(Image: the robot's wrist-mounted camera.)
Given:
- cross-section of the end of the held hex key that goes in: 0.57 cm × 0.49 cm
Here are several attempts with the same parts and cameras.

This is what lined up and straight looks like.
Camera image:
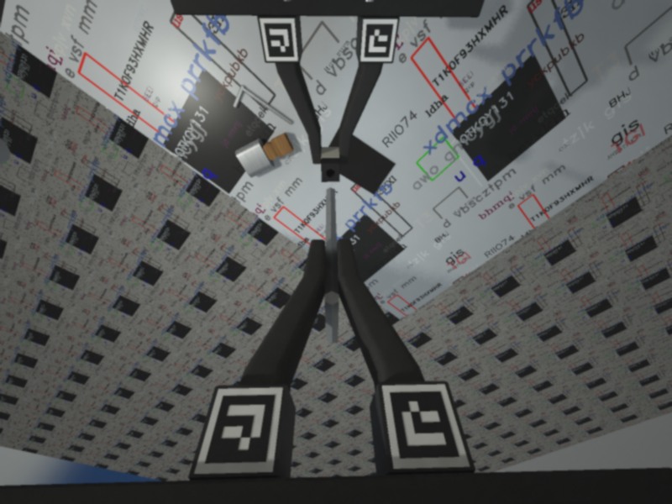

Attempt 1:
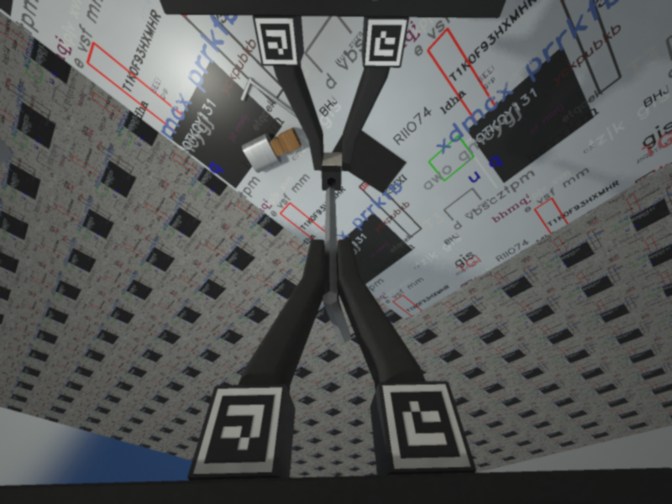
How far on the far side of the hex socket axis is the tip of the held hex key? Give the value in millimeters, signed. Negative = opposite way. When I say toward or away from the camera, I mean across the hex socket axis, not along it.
0
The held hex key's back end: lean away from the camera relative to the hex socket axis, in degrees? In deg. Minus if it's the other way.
-2
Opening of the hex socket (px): [331, 181]
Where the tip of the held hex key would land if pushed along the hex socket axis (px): [331, 181]
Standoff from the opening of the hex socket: 10 mm

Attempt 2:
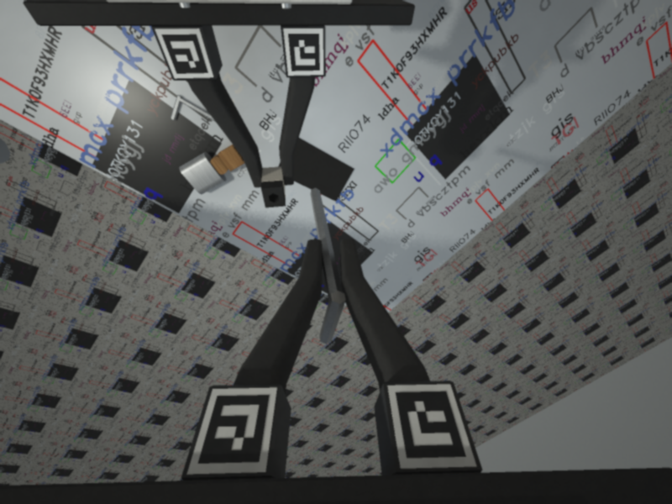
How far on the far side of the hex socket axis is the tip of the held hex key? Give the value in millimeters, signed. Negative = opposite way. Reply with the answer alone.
-3
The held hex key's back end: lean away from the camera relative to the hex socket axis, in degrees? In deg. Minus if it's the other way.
0
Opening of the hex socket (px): [273, 198]
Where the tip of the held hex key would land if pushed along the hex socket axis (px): [314, 191]
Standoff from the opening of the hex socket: 1 mm

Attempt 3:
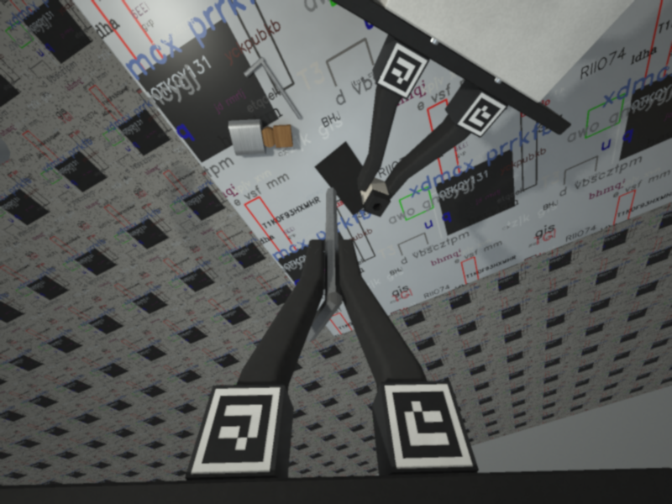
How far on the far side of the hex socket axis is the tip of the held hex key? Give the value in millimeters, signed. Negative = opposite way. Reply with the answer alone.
-17
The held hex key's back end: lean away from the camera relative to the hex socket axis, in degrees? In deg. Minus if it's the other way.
0
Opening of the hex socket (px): [377, 207]
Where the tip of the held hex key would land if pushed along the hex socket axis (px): [331, 188]
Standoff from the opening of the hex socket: 3 mm

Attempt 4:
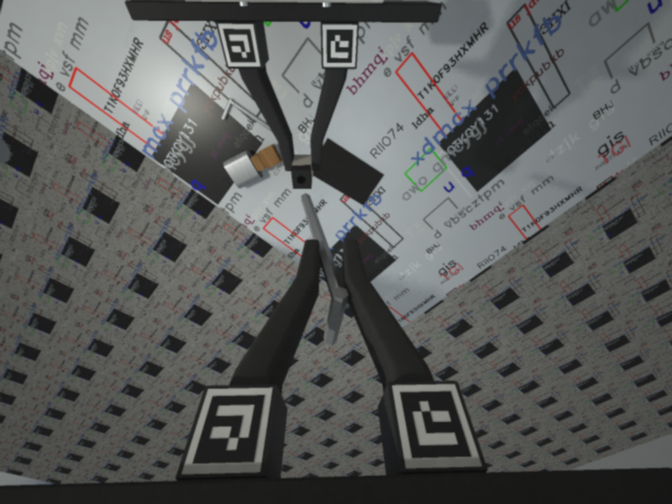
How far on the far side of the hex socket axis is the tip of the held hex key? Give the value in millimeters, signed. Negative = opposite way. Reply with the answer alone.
1
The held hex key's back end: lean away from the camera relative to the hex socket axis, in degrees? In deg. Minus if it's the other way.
-4
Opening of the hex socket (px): [301, 180]
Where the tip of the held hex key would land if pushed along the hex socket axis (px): [307, 183]
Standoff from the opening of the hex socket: 17 mm

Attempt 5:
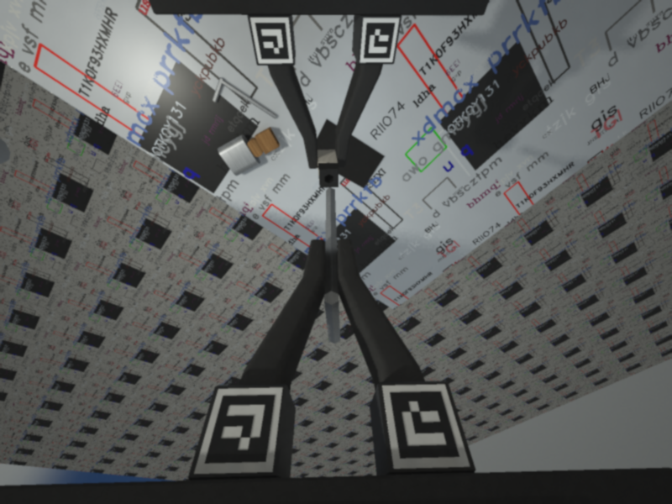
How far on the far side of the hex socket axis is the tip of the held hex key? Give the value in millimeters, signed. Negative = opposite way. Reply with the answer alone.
0
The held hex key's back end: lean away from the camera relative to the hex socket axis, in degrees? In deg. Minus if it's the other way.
-3
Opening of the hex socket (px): [329, 178]
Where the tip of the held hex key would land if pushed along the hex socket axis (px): [328, 178]
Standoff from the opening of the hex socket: 13 mm

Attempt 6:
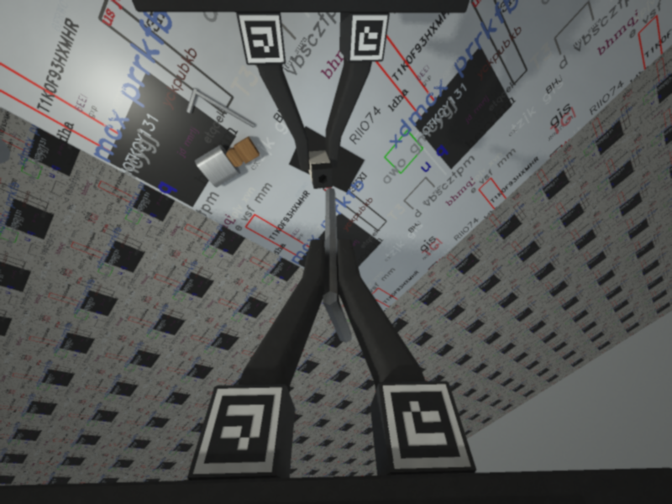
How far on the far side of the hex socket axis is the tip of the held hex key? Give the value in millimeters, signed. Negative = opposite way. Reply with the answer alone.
2
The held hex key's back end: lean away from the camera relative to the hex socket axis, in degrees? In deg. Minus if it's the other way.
-3
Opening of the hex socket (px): [323, 179]
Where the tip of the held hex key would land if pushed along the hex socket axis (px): [326, 180]
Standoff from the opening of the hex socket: 12 mm

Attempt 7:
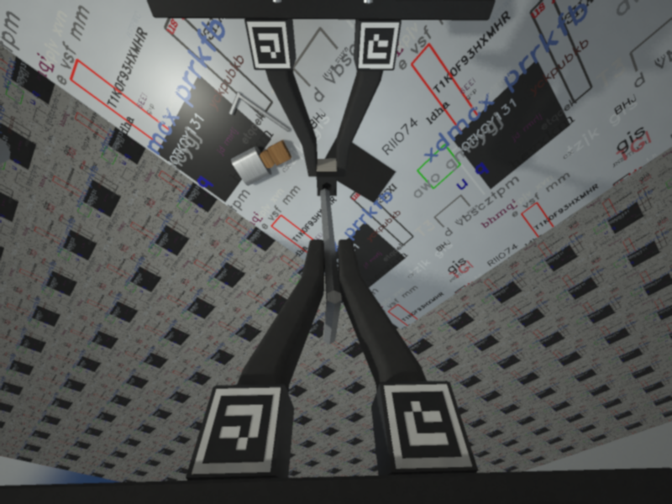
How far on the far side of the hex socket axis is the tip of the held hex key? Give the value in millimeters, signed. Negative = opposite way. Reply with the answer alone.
0
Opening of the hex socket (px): [326, 187]
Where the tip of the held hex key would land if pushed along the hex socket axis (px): [324, 187]
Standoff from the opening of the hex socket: 6 mm
